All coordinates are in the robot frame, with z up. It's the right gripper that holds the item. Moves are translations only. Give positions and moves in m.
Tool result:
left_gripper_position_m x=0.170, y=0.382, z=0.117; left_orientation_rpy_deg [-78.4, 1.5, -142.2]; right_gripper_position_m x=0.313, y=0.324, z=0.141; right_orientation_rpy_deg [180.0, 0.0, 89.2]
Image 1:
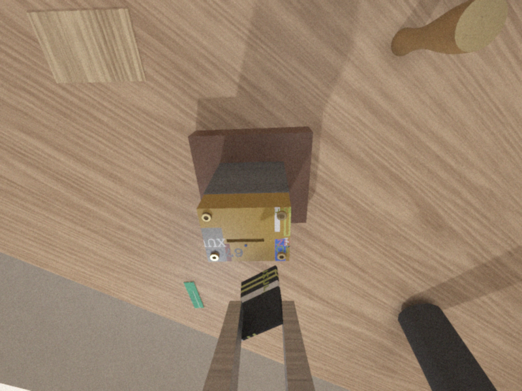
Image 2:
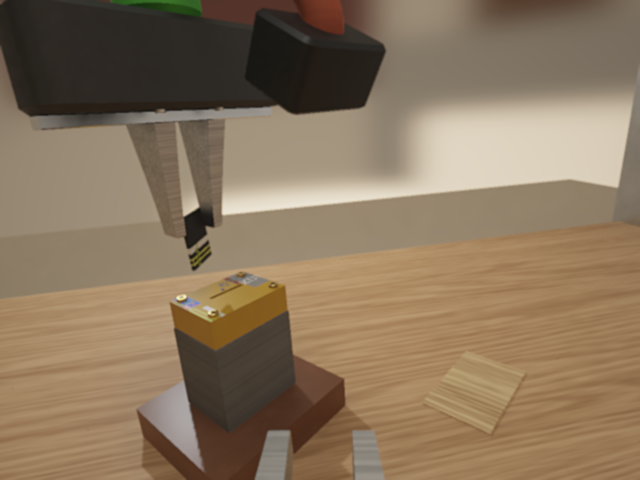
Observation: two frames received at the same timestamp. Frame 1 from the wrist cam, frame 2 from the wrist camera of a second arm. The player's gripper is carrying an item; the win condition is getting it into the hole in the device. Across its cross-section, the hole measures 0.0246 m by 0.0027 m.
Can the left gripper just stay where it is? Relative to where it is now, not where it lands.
x=0.000, y=0.000, z=0.000
